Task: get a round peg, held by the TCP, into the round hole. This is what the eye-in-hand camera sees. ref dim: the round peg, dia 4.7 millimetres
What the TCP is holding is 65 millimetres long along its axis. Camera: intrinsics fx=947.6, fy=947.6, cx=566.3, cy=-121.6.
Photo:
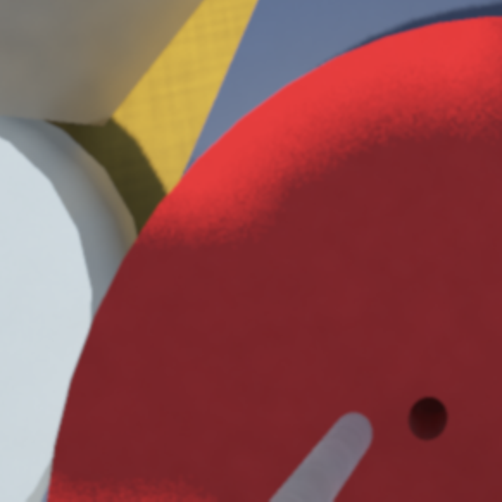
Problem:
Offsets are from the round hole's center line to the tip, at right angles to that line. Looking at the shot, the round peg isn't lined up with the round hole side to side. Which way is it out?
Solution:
Left
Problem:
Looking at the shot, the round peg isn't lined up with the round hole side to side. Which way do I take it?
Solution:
Right
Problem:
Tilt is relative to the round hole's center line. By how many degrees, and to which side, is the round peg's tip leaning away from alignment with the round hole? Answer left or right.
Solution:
4 degrees, right
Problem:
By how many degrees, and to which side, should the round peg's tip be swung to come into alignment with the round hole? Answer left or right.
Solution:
4 degrees, left
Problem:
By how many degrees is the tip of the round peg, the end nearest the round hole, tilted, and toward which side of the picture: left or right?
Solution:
4° to the right
